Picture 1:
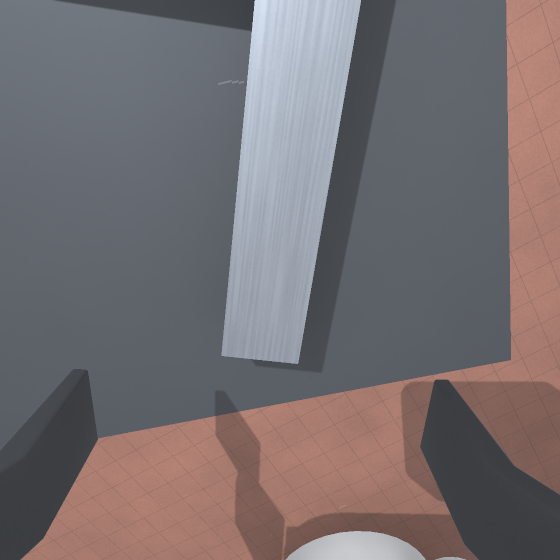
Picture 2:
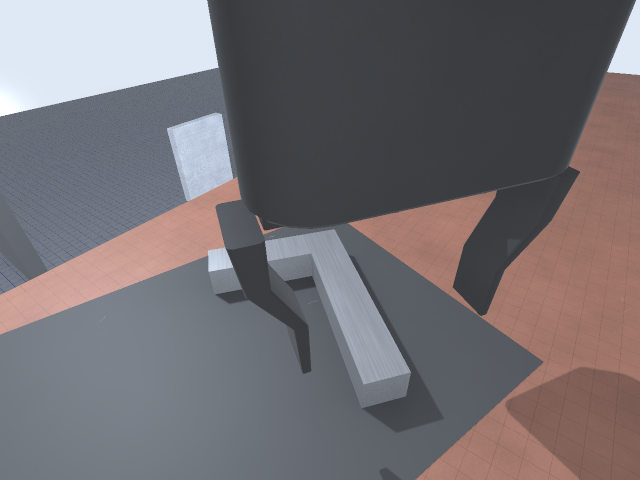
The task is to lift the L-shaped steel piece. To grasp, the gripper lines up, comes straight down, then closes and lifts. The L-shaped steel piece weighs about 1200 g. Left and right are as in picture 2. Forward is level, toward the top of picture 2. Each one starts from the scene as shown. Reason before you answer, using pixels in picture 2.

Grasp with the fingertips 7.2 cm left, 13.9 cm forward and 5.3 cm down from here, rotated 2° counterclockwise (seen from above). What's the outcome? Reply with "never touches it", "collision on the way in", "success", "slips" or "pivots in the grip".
Open fingertips: (230, 258) and (327, 235)
Their height above the table: 0.7 cm
Way in: a finger hits the L-shaped steel piece at (224, 251).
Answer: collision on the way in

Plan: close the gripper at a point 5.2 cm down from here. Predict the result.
Open fingertips: (308, 410) and (447, 360)
Their height above the table: 0.8 cm
Way in: clear.
The fingers overlap it by 1.6 cm from their tips.
Width at the pads: 2.8 cm
Once gripped, the pads press on it head-on.
Weight: about 1200 g
Center of mass: (313, 286), 9.0 cm horizontally from the middle of where it's gripped
That's more twist than the pads can resist.
Answer: It swings in the fingers, since they grip too far from its center of mass.

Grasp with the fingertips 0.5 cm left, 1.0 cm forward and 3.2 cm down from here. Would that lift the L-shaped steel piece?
Open fingertips: (298, 373) and (441, 326)
Their height above the table: 2.8 cm
Way in: clear.
Between the pads: nothing. They close 0.4 cm short of it.
Answer: No.

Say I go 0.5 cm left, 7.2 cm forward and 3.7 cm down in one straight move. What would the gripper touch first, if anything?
Path of the gripper's tip: (390, 324) to (363, 282)
Height above the table: 6.0 cm to 2.3 cm
Nothing is in the way.
Answer: Nothing

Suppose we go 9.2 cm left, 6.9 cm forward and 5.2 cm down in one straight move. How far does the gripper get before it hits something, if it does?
Path of the gripper's tip: (390, 324) to (244, 300)
Height above the table: 6.0 cm to 0.8 cm
After 8.9 cm, a finger hits the L-shaped steel piece at (346, 299).
Answer: About 8.9 cm

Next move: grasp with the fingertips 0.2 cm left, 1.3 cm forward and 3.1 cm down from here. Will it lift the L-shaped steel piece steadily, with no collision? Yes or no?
Open fingertips: (303, 366) and (444, 320)
Their height above the table: 2.9 cm
Way in: clear.
Between the pads: nothing. They close 0.5 cm short of it.
Answer: No
